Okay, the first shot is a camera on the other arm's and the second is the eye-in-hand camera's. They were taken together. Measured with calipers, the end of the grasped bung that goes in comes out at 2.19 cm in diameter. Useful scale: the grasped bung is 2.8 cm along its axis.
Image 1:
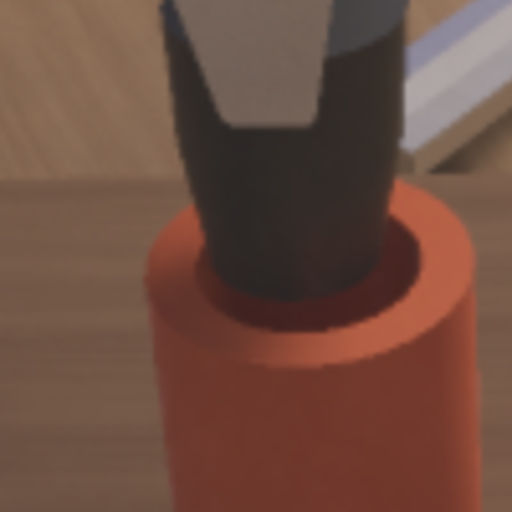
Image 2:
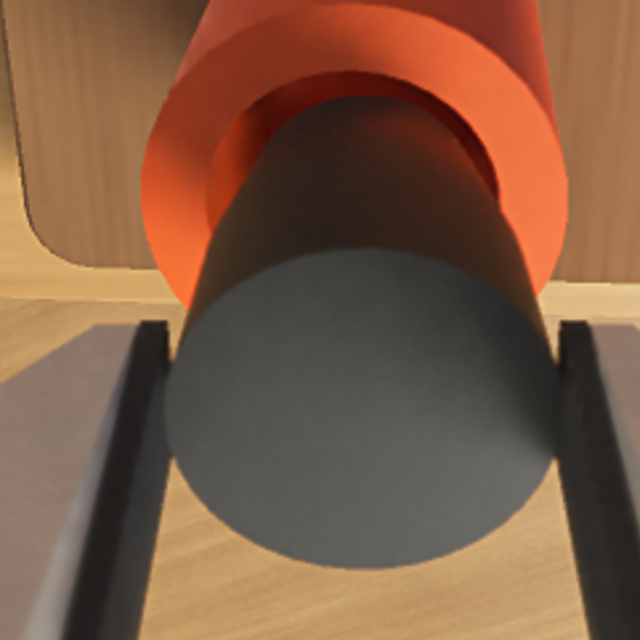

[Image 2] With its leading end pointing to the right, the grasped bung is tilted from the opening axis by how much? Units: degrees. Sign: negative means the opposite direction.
-3
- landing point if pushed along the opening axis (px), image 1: (295, 257)
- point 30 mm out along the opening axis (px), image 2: (322, 442)
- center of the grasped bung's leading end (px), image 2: (363, 198)
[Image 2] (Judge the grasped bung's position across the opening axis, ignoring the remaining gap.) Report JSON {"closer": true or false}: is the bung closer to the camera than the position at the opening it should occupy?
{"closer": true}
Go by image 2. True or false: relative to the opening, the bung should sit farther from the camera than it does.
True
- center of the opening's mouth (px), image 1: (308, 263)
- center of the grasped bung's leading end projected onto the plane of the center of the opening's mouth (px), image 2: (364, 194)
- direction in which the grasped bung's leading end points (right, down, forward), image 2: [0.00, -0.53, 0.85]
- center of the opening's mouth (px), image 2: (352, 210)
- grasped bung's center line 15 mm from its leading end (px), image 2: (363, 303)
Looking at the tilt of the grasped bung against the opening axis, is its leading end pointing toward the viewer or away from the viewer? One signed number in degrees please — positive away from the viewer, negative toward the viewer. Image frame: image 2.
-1
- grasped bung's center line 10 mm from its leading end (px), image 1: (291, 166)
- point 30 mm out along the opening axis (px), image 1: (288, 1)
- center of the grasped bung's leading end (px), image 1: (295, 252)
